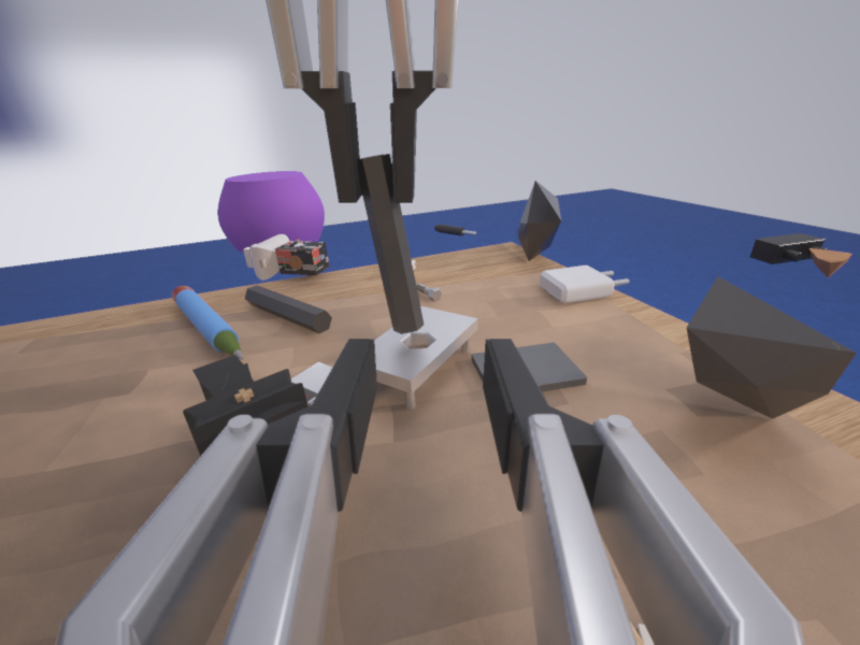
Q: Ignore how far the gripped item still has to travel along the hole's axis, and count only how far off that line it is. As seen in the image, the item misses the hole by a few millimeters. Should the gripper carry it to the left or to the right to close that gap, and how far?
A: To the right, 4.4 mm
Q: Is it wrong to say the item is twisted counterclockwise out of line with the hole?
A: No
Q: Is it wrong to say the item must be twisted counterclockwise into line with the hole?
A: Yes
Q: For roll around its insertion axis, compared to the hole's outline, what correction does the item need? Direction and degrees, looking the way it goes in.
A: Clockwise 7.0°
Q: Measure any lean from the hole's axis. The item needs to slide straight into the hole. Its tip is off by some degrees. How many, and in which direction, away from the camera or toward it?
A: 7.2 degrees, toward the camera.
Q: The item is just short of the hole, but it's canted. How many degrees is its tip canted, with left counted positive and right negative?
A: -7.3°
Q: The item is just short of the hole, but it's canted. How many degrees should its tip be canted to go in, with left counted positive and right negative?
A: +7.3°
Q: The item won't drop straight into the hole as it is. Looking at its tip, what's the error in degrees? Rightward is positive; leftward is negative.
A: +7.3°
